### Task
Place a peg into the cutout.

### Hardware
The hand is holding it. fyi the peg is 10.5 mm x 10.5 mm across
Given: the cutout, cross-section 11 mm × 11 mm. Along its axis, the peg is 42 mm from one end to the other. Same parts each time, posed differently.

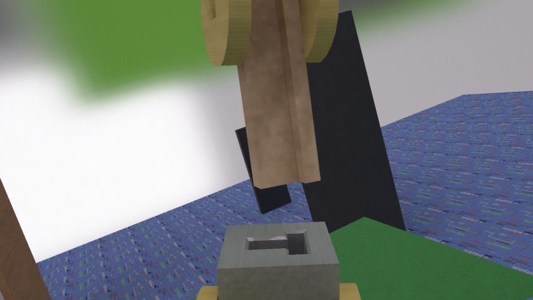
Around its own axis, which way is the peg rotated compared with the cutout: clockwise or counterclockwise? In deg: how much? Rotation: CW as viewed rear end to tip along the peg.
Counterclockwise, 19°
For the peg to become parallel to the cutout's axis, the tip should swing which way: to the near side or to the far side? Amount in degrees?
Far side, 5°
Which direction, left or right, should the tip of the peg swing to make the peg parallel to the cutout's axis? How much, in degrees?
Left, 6°
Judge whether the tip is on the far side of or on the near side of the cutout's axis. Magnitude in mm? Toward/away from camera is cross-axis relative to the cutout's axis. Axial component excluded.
Far side, 1.2 mm
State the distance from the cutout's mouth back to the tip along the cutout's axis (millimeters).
11.4 mm

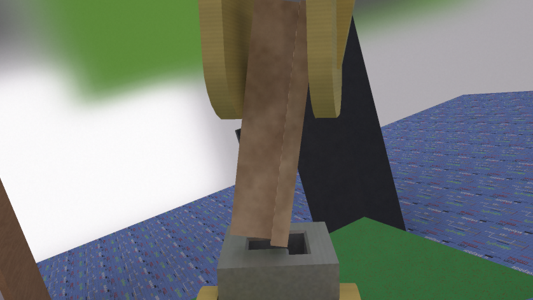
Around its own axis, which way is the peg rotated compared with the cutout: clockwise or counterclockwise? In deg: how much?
Clockwise, 1°
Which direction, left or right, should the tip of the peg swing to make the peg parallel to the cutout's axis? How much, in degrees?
Right, 9°
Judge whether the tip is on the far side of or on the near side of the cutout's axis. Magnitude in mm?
Near side, 0.7 mm
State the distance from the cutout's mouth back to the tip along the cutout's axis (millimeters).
2.3 mm

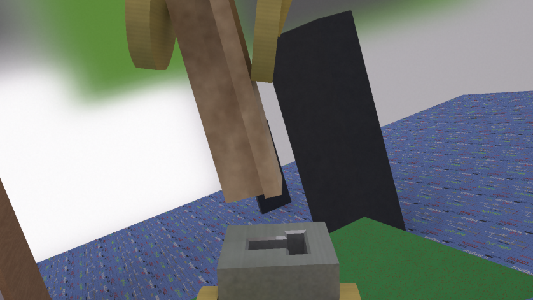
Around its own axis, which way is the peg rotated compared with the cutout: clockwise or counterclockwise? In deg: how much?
Clockwise, 2°
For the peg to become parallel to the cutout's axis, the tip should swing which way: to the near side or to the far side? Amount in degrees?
0°
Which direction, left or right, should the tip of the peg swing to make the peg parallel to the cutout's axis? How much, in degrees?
Left, 13°
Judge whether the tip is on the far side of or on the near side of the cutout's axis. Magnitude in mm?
Near side, 0.1 mm
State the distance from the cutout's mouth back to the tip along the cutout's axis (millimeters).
10.0 mm

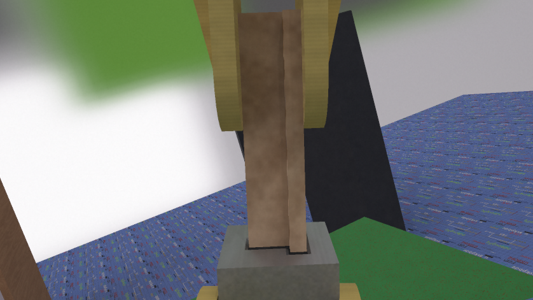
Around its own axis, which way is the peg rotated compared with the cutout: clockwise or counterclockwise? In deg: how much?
0°
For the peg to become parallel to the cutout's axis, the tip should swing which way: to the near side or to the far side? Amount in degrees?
0°
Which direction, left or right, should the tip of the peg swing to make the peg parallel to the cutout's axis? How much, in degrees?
0°
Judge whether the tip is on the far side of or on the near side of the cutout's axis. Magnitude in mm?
0.0 mm
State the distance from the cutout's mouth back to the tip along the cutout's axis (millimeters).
0.1 mm

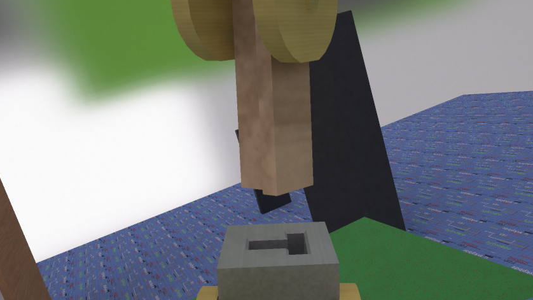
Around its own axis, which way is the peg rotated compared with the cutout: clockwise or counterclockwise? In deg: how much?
Clockwise, 39°
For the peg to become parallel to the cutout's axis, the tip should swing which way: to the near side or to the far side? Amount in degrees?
Far side, 5°
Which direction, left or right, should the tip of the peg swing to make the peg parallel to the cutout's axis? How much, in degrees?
0°
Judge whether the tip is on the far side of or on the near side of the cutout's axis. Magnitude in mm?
Near side, 4.4 mm
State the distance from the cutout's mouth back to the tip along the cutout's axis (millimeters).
12.0 mm
